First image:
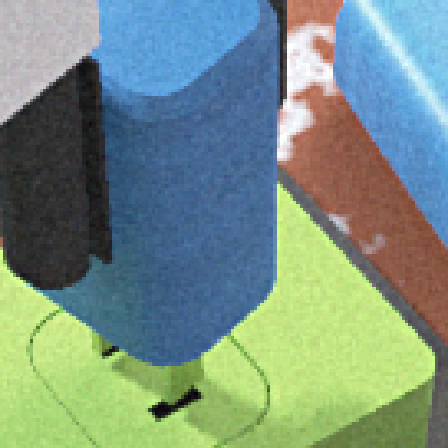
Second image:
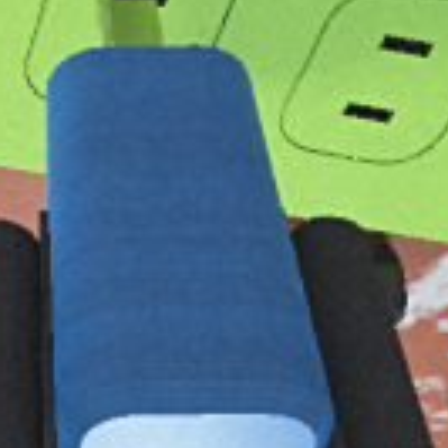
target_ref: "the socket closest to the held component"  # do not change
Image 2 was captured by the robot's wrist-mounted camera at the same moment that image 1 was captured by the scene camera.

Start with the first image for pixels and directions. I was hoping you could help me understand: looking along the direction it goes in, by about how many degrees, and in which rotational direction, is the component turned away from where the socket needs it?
14° counterclockwise

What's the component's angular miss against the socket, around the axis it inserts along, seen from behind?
14 degrees counterclockwise

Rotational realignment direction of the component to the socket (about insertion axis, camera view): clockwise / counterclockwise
clockwise
